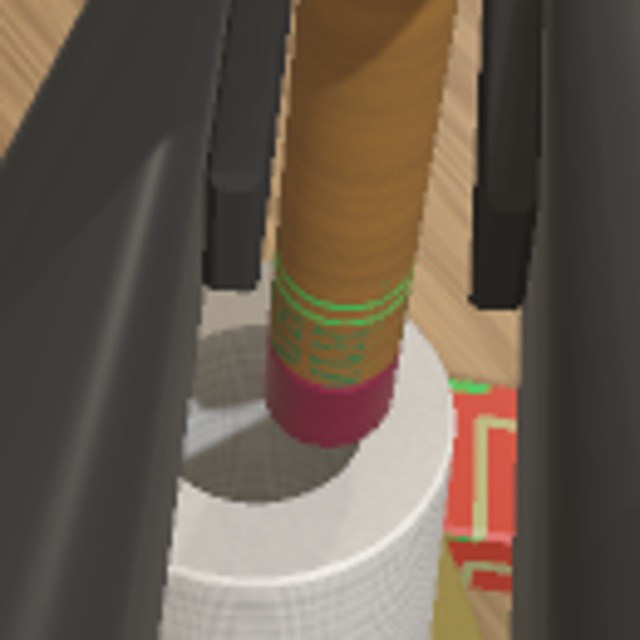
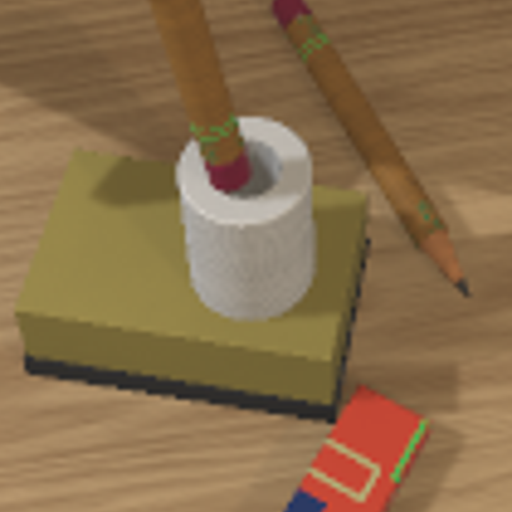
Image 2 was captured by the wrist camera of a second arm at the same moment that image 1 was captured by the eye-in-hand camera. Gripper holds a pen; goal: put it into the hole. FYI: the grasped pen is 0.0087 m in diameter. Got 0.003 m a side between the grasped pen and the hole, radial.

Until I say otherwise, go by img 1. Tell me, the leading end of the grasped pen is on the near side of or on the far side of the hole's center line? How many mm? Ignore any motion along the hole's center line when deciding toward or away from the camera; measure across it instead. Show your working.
Img 1: leading end at (327, 394), hole at (258, 411)
Img 2: leading end at (231, 177), hole at (245, 168)
Let g be the gap along the axis, d the offset away from img 1's camera, and s the offset to the right in img 1
s ≈ 4.5 mm
In img 1 it looks 1.2 mm out along the axis: 0.6 g + 0.8 d - 0.02 s = 1.2
In img 2 it looks -1.5 mm out along the axis: 0.59 g - 0.46 d - 0.67 s = -1.5
Solving: g = 2.4 mm, d = -0.2 mm
Final answer: 0.2 mm to the near side

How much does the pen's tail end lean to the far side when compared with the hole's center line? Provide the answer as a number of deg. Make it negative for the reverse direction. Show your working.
If it were straight, the pen would be seen about 37° from end-on
It's seen about 28° from end-on
Its tail end leans 37 - 28 = 9° to the near side, so its leading end points to the far side
Final answer: -9

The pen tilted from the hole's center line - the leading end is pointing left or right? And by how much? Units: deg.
1° left

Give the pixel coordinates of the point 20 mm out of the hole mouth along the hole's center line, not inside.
(267, 215)

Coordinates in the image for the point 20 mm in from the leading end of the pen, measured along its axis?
(347, 237)

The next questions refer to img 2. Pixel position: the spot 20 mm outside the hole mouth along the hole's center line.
(240, 106)

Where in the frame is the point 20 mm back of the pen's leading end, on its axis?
(210, 110)

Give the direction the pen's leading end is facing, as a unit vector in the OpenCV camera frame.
[0.12, 0.69, 0.71]

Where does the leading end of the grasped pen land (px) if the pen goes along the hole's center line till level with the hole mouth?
(232, 184)

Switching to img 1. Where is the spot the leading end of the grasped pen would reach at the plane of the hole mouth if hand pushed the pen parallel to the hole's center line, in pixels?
(326, 416)

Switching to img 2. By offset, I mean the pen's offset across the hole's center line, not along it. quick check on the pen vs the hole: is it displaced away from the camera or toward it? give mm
toward the camera, 3.6 mm

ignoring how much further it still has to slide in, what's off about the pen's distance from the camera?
it's too close
